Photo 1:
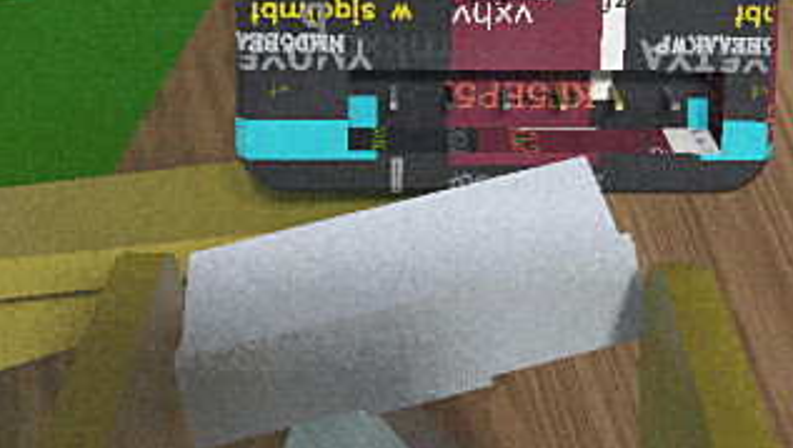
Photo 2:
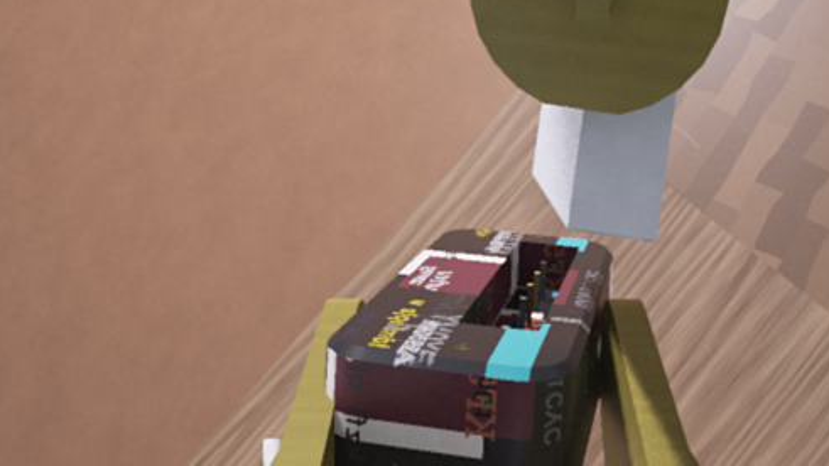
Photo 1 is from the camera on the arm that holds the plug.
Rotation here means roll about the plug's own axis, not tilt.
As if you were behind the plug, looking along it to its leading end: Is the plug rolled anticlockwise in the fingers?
Yes
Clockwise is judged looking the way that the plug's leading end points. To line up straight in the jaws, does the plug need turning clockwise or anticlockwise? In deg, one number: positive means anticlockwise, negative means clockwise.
-13
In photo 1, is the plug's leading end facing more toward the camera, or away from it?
Away
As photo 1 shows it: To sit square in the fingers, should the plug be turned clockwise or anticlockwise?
Clockwise
